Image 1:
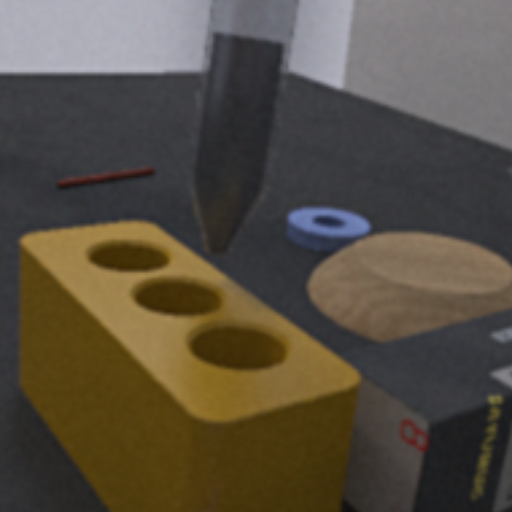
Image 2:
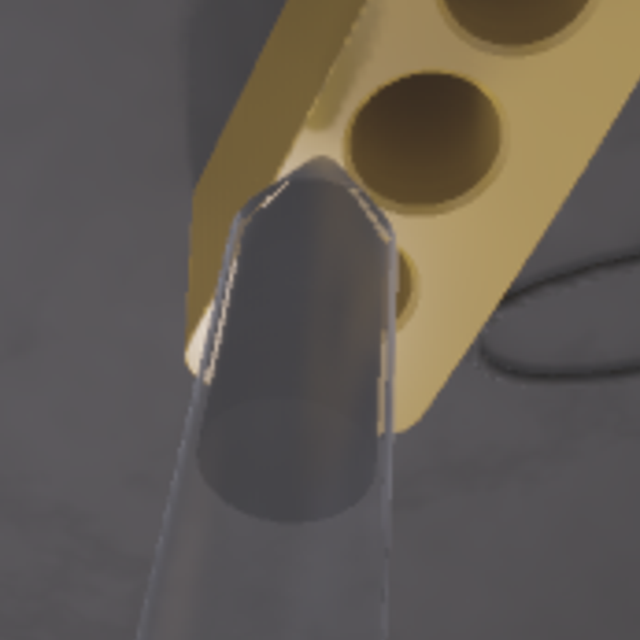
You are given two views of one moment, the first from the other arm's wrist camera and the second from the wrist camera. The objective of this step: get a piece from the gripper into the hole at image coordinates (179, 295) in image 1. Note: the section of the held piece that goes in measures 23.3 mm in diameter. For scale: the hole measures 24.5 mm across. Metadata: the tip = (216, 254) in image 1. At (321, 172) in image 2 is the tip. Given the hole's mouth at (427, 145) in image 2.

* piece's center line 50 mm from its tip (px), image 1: (242, 83)
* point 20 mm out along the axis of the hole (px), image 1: (183, 227)
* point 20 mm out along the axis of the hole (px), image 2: (446, 214)
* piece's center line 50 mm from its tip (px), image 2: (295, 390)
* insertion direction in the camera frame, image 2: [0.00, -0.40, 0.92]
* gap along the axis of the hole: 7.4 mm
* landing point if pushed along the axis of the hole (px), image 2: (318, 147)
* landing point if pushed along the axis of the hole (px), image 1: (214, 277)
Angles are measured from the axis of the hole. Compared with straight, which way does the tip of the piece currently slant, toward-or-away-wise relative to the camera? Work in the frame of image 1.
Toward the camera
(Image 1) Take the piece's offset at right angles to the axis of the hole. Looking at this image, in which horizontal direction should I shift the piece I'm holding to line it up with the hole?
To the left.
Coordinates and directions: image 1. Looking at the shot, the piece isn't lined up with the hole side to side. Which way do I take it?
Left
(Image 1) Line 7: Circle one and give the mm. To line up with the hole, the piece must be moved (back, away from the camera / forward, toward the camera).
Forward, toward the camera, 14.1 mm
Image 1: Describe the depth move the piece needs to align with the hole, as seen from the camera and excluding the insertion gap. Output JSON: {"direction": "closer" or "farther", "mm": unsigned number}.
{"direction": "closer", "mm": 14.1}
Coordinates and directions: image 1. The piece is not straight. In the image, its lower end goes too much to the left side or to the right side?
left
